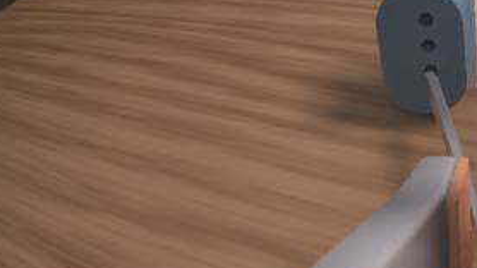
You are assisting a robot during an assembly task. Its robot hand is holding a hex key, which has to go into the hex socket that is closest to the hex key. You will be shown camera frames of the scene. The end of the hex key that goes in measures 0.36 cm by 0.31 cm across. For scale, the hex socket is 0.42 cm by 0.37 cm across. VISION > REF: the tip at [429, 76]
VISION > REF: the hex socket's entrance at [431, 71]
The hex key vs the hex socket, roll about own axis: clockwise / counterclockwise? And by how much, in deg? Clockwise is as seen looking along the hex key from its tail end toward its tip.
Hard to tell from this view: somewhere between 18 degrees clockwise and 17 degrees counterclockwise. I'd look again from closer, or from another side.
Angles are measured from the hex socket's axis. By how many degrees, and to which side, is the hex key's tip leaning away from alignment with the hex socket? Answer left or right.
17 degrees, left
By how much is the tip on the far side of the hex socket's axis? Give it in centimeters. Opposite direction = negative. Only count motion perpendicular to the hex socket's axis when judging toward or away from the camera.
-0.01
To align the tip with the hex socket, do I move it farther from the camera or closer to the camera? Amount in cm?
0.01 cm farther
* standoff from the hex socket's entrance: 0.28 cm
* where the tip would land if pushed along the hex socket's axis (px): [430, 71]
